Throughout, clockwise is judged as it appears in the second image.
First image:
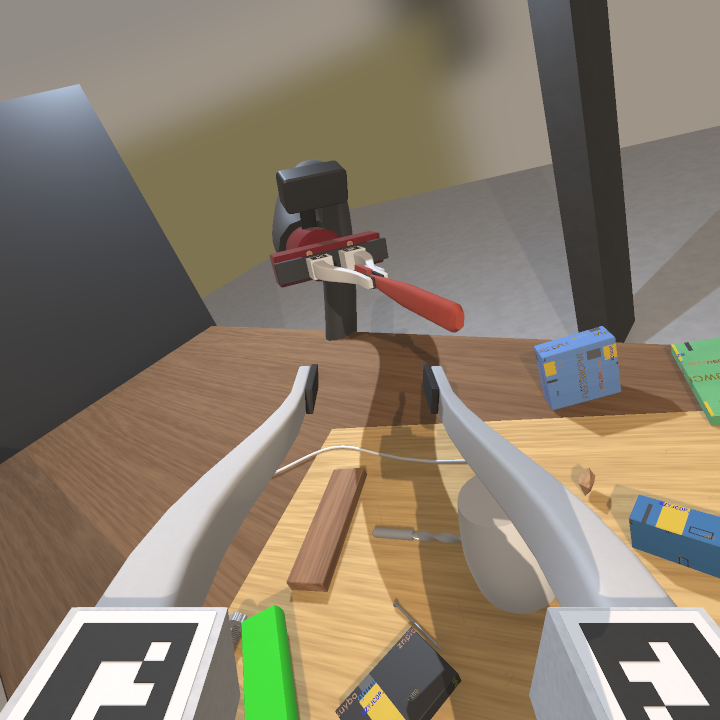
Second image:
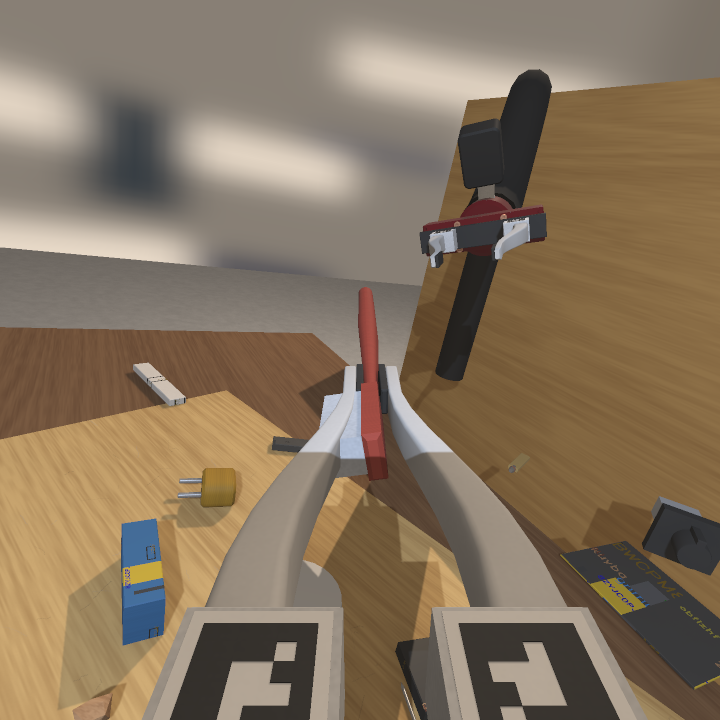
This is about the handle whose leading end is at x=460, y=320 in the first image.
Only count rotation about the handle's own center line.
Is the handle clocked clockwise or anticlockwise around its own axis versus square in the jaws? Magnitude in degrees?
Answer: 9° anticlockwise

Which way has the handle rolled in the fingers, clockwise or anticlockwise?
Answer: anticlockwise
